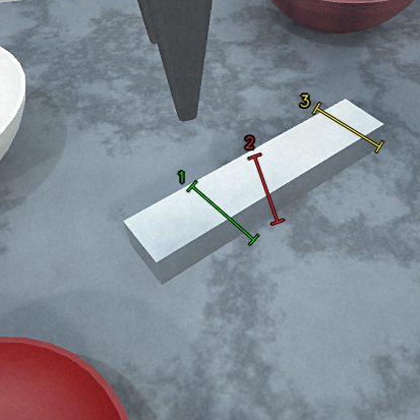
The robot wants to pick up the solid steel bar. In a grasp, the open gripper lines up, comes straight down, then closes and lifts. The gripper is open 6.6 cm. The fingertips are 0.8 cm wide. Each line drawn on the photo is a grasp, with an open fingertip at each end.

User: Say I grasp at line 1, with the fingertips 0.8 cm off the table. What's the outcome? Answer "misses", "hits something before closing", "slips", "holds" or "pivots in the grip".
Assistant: pivots in the grip
